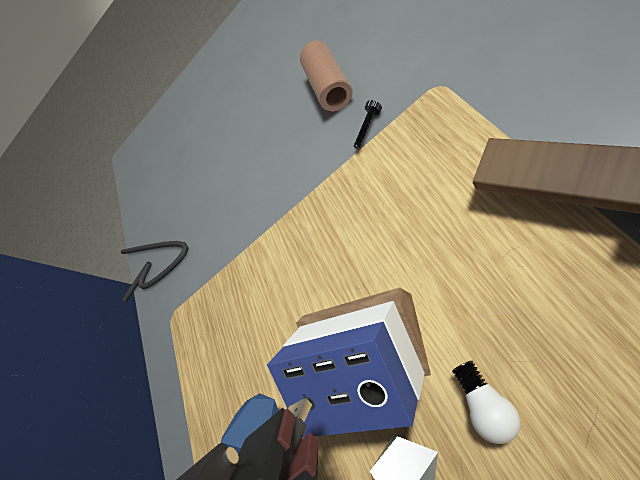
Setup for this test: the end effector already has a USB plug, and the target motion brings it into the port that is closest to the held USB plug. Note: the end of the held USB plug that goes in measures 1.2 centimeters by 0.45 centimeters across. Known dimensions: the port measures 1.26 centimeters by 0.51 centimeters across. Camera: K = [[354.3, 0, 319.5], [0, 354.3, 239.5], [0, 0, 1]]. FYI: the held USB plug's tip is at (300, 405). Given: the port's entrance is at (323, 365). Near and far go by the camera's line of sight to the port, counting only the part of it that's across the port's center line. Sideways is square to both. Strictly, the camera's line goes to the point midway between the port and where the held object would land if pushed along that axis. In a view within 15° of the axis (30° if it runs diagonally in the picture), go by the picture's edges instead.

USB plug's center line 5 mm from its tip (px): (296, 413)
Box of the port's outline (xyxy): [312, 359, 335, 372]
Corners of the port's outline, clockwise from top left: (312, 363), (331, 359), (335, 368), (315, 372)
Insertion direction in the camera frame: [0.38, -0.24, 0.89]
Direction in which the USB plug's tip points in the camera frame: [0.33, -0.36, 0.87]
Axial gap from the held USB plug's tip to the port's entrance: 31.9 mm
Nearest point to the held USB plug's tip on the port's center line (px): (298, 405)

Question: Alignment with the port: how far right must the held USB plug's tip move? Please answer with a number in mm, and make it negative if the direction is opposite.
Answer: -1.0

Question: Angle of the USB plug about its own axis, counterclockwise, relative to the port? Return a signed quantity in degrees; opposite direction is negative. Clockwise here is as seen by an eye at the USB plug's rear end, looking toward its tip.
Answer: 17

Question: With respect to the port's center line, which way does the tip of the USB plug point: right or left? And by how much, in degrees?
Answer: Left, 6°

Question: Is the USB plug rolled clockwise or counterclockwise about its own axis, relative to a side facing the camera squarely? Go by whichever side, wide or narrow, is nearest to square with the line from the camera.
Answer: Clockwise
